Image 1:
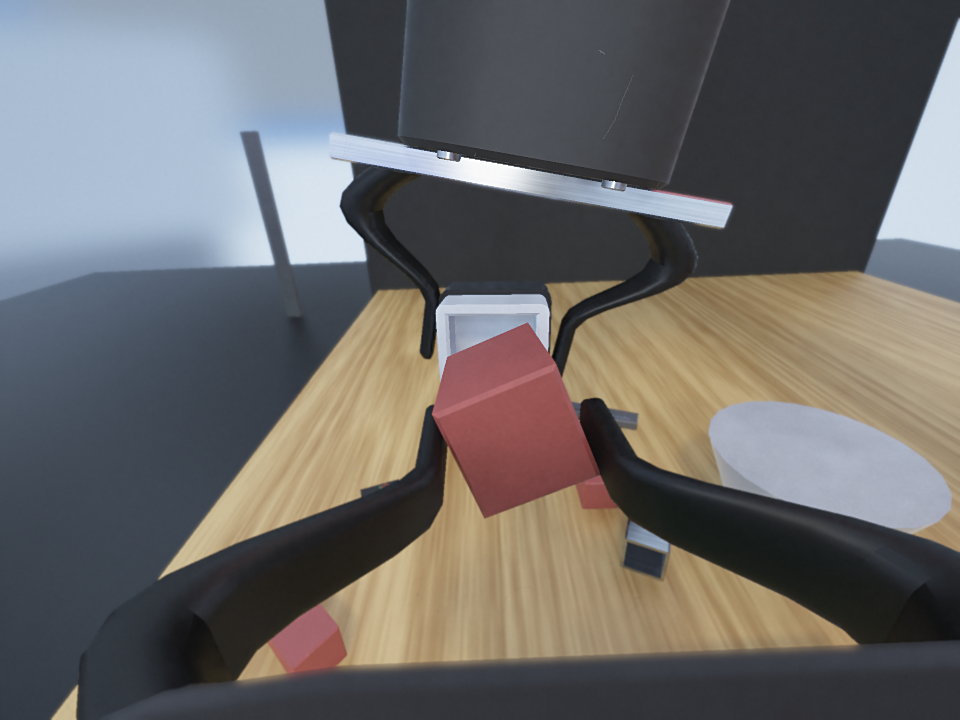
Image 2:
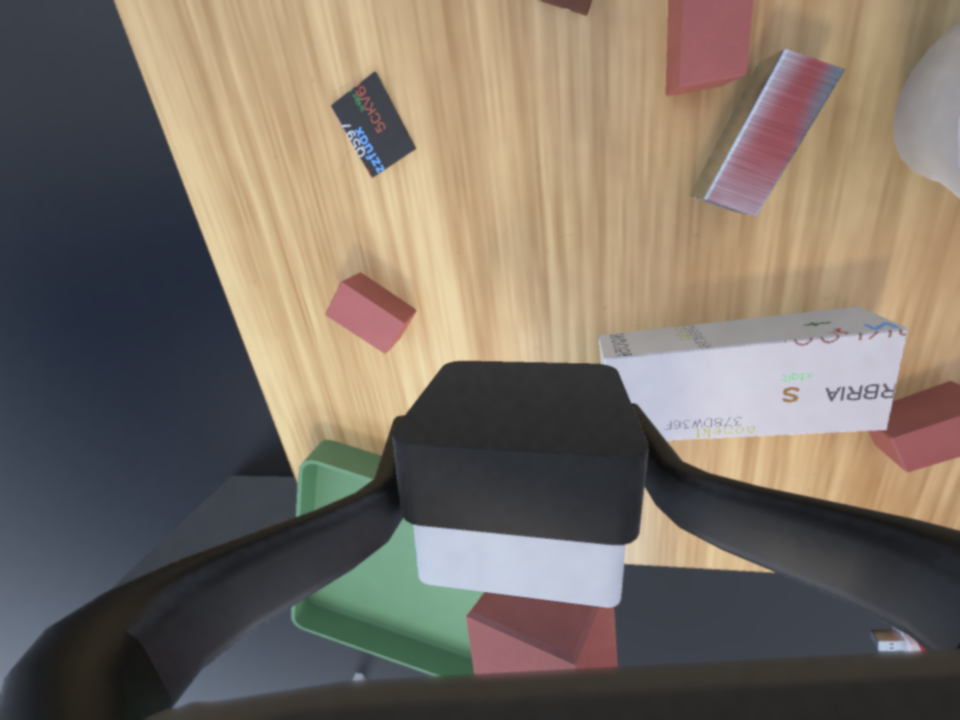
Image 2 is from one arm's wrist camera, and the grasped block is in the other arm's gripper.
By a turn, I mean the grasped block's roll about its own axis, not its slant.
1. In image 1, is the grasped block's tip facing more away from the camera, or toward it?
Away

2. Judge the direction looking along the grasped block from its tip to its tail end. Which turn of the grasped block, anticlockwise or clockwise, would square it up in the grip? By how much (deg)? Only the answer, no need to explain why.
Anticlockwise, 21.4°
